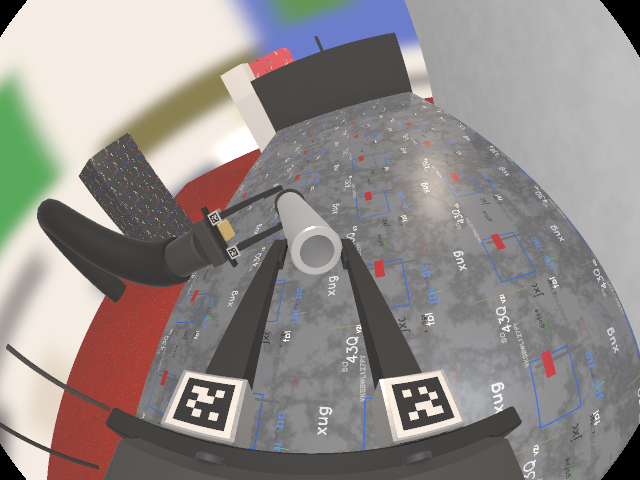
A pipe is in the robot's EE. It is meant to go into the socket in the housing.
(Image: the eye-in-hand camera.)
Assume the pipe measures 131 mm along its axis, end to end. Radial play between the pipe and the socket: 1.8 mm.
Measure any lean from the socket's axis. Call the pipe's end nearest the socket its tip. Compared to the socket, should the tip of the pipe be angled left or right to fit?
Right.
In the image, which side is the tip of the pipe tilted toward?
Left
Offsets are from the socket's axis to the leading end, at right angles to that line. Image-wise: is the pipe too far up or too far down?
Too far up
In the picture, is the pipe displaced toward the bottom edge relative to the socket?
No
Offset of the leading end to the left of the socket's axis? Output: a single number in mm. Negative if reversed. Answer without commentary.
-0.7
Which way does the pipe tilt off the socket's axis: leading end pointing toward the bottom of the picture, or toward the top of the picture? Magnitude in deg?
Up, 4°
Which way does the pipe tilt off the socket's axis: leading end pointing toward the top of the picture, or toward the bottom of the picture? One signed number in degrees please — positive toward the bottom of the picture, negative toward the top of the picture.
-4
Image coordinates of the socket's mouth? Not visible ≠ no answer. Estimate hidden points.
(290, 204)
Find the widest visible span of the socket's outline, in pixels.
26 px
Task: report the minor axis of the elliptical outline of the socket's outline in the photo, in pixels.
26 px
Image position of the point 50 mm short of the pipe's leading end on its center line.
(296, 215)
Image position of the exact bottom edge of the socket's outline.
(290, 217)
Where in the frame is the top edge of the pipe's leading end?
(290, 192)
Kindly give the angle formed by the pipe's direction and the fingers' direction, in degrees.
12°
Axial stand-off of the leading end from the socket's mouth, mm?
Unclear when looking along the axis: about 22 to 49 mm. A look from the side would settle it.
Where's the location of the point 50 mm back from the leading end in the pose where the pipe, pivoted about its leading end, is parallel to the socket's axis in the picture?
(289, 212)
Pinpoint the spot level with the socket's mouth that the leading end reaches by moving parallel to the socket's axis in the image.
(290, 202)
